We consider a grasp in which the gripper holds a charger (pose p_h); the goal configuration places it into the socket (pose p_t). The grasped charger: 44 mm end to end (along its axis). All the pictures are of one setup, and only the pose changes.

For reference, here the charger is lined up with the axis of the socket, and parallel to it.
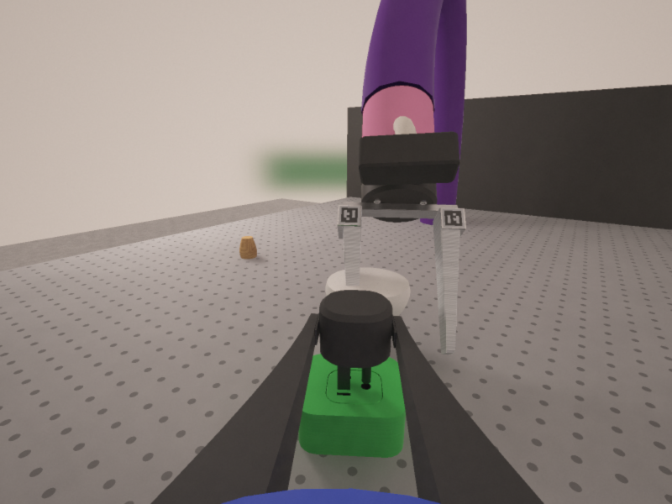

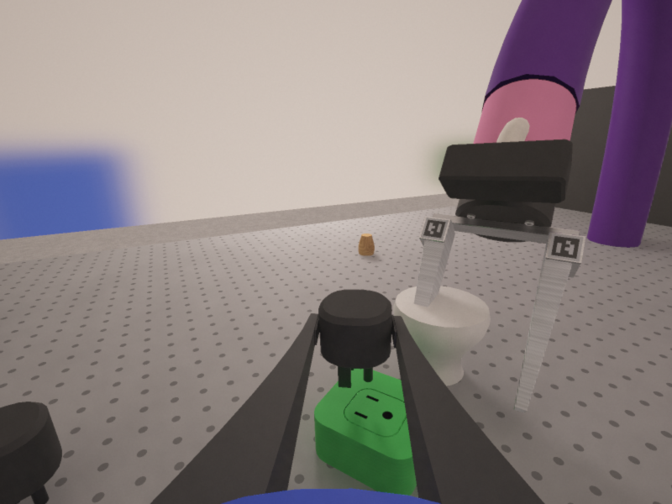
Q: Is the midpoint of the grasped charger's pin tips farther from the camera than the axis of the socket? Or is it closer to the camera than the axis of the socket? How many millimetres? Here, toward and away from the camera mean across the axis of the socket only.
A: Farther, 10.2 mm
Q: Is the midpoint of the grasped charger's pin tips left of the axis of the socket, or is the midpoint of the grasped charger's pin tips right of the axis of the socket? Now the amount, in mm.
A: Left, 10.2 mm
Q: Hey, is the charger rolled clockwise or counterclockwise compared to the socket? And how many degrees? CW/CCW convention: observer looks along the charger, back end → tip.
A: Counterclockwise, 23°
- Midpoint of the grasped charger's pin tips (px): (356, 378)
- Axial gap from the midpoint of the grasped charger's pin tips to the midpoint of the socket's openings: 9.7 mm

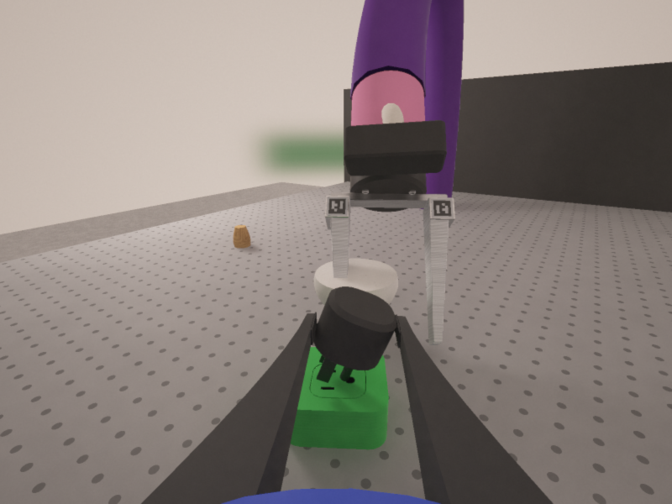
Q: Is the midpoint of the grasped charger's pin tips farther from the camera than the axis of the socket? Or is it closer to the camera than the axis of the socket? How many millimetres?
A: Farther, 0.2 mm
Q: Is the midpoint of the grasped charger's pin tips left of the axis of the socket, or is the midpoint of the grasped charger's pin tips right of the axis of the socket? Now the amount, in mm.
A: Left, 2.9 mm
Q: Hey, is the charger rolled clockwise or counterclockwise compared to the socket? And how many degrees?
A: 0°
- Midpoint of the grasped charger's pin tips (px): (332, 374)
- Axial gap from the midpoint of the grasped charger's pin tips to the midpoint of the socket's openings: 2.9 mm

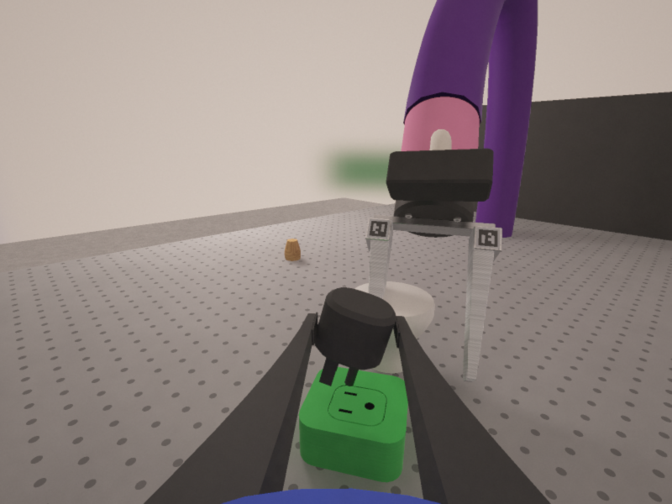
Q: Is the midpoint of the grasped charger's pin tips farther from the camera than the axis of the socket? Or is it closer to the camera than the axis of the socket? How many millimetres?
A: Farther, 1.2 mm
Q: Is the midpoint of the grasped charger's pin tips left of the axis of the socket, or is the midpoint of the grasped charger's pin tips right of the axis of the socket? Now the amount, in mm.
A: Left, 10.5 mm
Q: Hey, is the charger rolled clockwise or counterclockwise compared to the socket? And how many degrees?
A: Counterclockwise, 2°
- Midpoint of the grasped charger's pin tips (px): (337, 379)
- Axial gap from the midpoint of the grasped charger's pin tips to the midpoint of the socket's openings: 13.2 mm

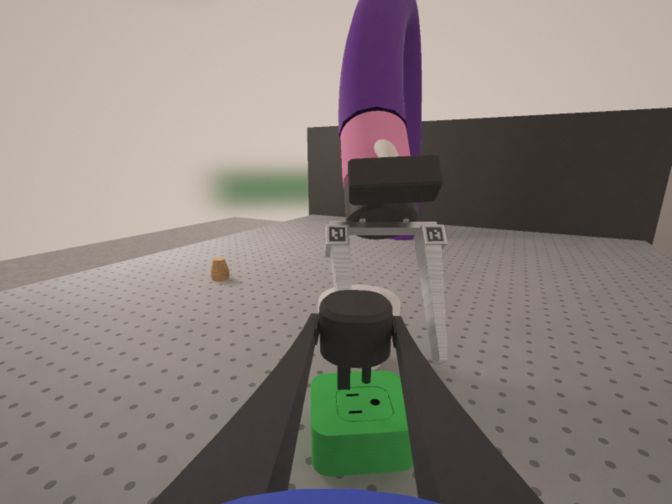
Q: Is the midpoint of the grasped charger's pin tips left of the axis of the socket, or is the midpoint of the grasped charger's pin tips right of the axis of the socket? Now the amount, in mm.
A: Left, 4.9 mm
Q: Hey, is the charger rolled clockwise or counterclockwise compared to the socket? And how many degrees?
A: Clockwise, 8°
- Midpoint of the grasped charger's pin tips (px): (354, 381)
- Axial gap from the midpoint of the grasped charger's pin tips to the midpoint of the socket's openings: 12.7 mm

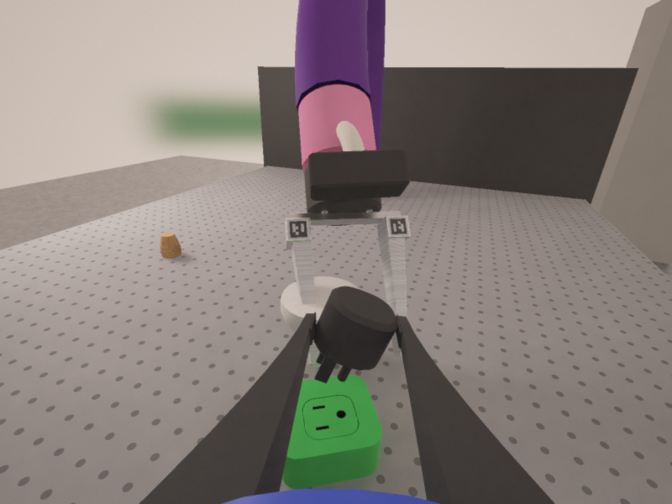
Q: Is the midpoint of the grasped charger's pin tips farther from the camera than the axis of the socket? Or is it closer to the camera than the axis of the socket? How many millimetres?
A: Farther, 3.0 mm
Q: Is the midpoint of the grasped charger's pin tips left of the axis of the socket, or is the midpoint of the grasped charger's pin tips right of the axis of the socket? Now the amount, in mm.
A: Left, 0.5 mm
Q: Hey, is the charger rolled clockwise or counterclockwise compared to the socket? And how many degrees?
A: Clockwise, 13°
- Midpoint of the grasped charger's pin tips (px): (330, 375)
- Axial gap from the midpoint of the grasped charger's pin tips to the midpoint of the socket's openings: 25.3 mm

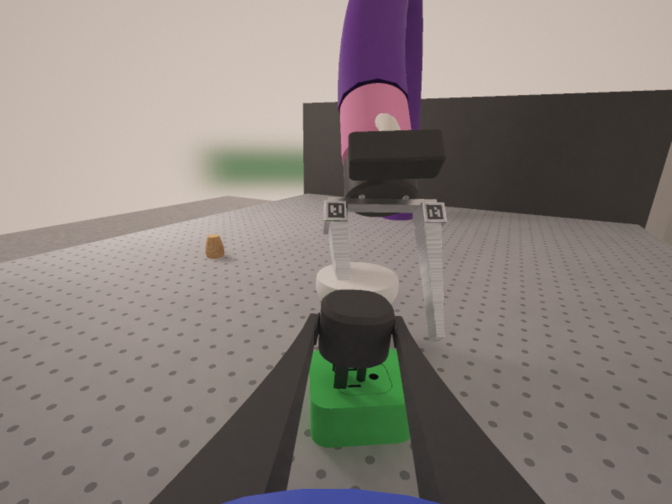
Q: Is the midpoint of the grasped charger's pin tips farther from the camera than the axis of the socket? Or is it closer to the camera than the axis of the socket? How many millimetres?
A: Closer, 3.3 mm
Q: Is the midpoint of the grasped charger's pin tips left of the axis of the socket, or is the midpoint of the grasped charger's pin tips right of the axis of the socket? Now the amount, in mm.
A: Left, 6.7 mm
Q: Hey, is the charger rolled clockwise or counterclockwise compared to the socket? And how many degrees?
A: Clockwise, 2°
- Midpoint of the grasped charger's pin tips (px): (349, 379)
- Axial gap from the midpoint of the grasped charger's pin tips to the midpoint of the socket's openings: 0.7 mm

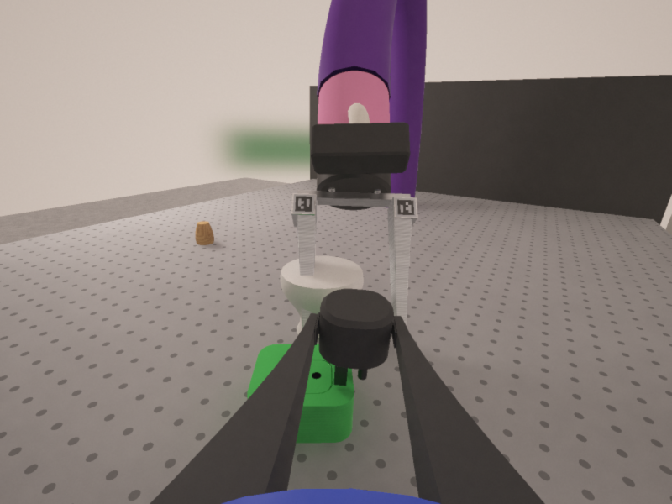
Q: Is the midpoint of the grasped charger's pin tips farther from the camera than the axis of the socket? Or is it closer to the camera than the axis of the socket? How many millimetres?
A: Closer, 1.3 mm
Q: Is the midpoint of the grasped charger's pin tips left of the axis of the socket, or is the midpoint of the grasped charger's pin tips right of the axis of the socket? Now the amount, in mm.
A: Right, 23.5 mm
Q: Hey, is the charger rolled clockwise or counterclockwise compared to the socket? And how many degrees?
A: Clockwise, 5°
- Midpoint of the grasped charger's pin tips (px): (350, 376)
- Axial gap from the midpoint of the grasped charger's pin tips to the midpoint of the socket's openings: 1.0 mm
